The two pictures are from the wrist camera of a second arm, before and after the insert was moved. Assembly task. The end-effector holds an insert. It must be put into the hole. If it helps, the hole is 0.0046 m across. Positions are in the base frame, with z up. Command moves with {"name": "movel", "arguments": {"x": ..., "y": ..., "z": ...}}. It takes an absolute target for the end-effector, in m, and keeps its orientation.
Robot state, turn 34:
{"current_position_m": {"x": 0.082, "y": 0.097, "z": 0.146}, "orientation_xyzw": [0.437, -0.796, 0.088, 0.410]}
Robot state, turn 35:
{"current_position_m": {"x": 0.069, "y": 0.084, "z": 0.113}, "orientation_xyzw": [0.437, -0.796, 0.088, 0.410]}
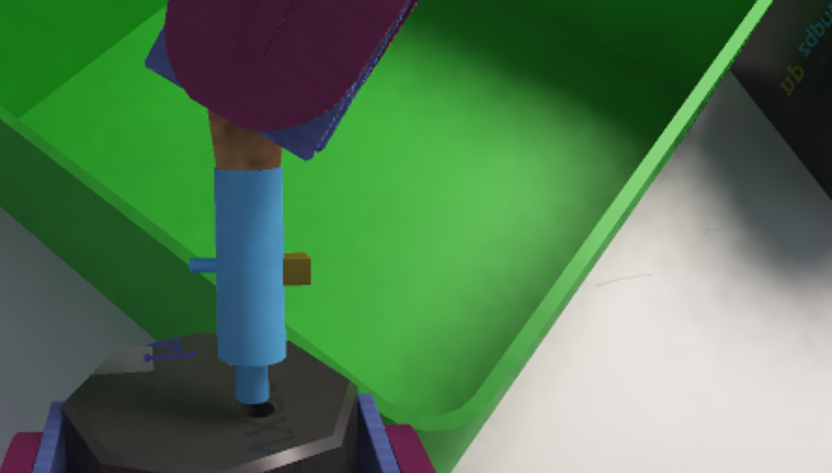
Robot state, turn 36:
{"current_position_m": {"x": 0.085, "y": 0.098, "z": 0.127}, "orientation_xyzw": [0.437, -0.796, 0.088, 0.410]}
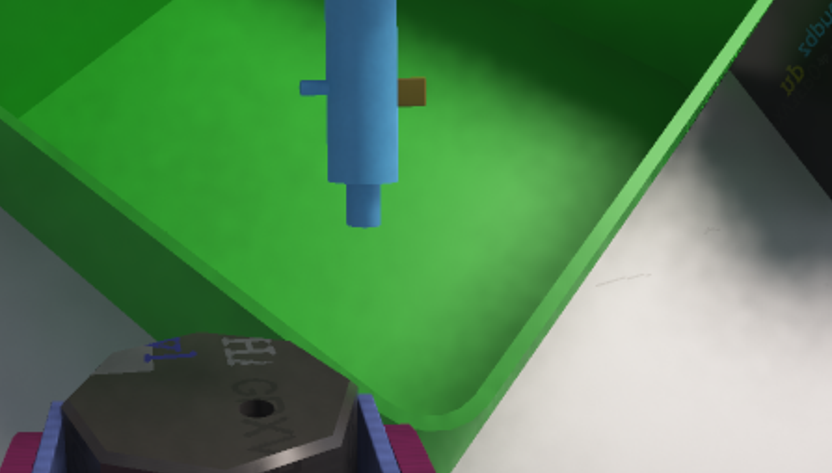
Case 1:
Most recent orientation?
[0.437, -0.796, 0.088, 0.410]
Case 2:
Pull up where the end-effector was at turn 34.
{"x": 0.082, "y": 0.097, "z": 0.146}
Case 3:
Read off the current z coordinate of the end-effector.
0.127
